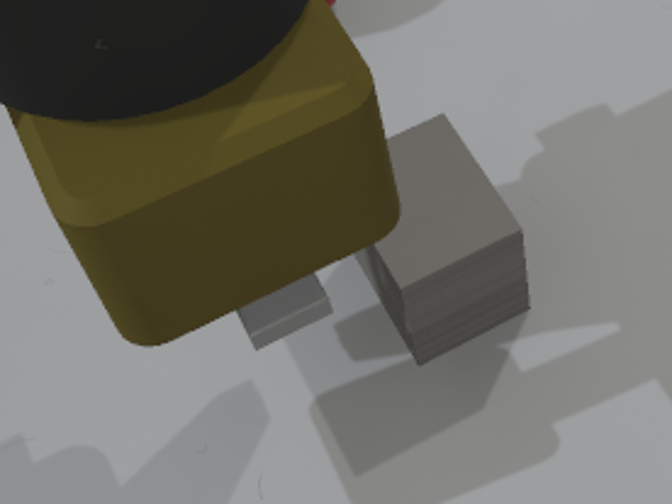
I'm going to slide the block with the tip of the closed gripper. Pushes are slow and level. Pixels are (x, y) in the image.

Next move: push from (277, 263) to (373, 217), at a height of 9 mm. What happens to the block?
It slides, and turns clockwise by about 20° (seen from above).

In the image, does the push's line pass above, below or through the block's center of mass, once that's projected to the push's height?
Above it

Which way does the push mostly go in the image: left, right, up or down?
right
